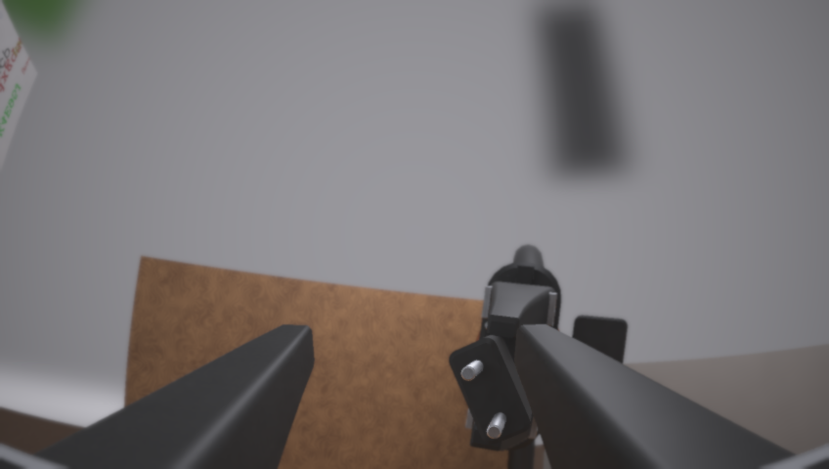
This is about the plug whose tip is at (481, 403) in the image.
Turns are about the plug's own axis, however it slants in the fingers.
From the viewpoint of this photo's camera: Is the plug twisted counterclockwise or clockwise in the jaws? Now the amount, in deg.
counterclockwise, 32°

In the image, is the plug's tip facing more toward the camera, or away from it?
toward

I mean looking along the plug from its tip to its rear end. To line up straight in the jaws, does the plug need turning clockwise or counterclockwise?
clockwise
